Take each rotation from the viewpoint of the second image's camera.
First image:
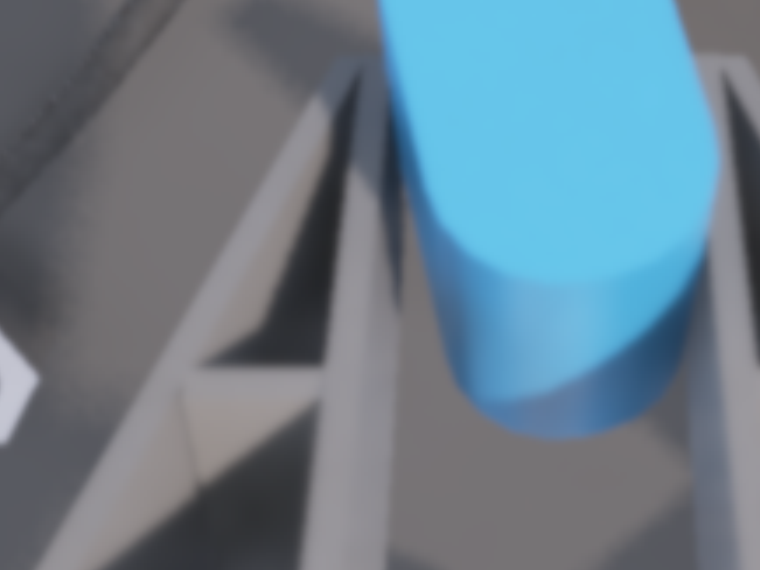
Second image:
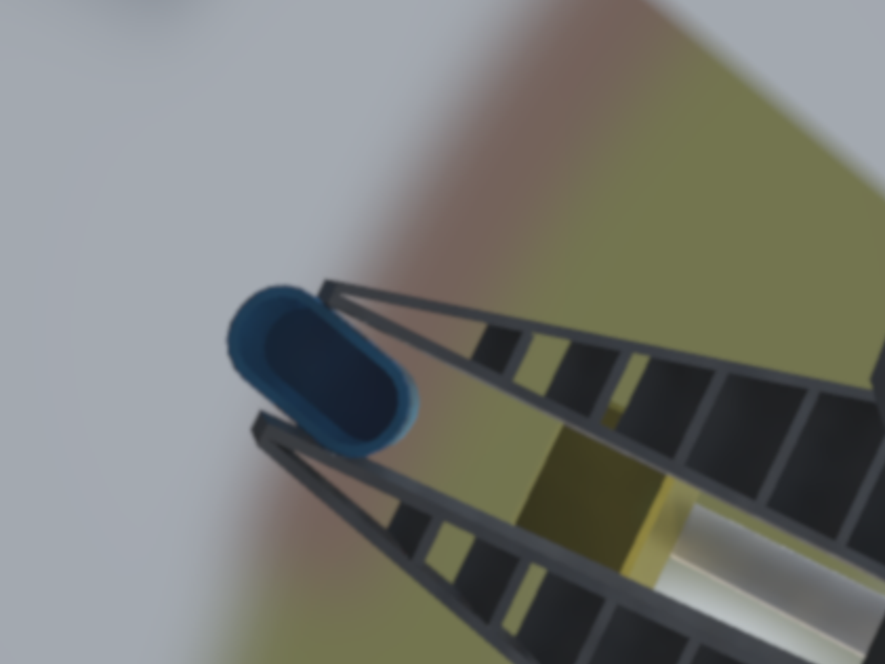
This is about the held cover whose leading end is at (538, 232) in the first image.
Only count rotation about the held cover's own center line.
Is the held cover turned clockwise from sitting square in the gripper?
Yes

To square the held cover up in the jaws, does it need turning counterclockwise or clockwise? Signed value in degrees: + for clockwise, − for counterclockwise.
-13
